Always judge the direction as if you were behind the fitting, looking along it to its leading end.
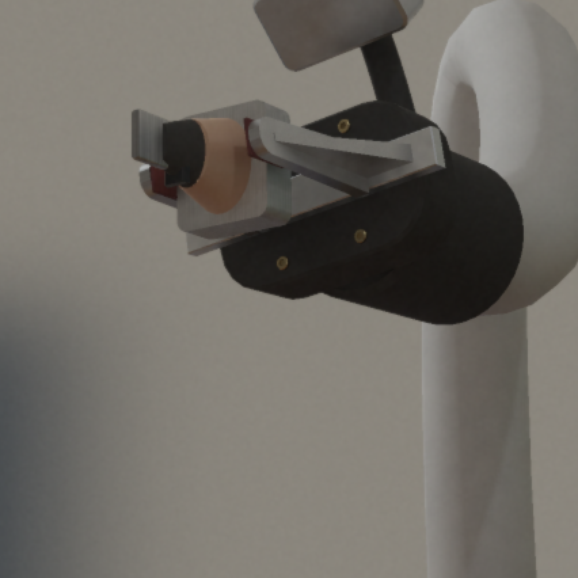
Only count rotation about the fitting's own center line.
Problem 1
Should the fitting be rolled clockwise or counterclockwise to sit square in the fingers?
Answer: clockwise

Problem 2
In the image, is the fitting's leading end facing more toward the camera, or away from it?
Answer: toward

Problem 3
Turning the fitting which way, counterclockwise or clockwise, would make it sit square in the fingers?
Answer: clockwise
